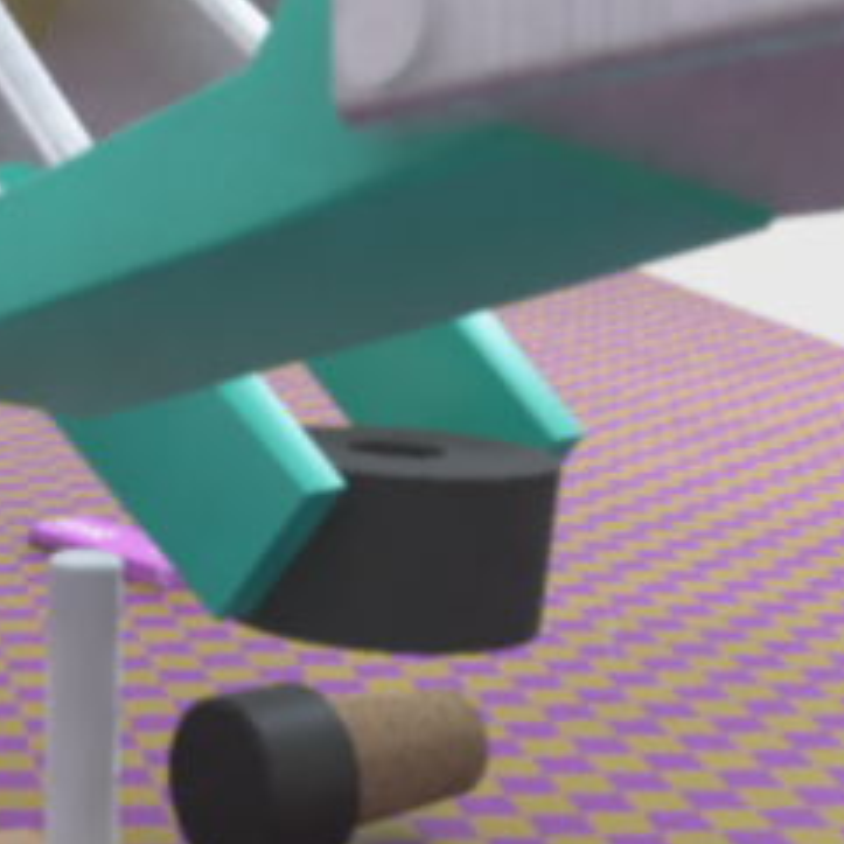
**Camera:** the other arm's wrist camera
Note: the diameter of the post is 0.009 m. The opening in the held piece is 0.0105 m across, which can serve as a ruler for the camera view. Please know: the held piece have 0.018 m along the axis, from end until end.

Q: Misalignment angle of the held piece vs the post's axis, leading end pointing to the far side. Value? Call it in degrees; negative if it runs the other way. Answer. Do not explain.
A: -3
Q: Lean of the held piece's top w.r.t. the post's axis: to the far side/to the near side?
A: far side
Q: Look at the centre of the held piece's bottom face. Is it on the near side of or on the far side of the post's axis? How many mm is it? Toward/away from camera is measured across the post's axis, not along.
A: near side, 28 mm
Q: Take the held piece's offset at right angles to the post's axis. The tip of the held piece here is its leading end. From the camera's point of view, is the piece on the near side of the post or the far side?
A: The near side.
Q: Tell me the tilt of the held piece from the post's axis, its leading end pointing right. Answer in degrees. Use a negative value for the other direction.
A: -3
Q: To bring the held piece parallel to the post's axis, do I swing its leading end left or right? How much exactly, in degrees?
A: right, 3 deg
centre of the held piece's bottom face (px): (378, 617)
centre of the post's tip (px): (84, 557)
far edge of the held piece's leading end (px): (369, 585)
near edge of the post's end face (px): (82, 565)
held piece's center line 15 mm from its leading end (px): (393, 476)
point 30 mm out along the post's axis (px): (88, 300)
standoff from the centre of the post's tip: 1 mm
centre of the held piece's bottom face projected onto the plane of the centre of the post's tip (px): (377, 629)
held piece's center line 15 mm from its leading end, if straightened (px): (387, 477)
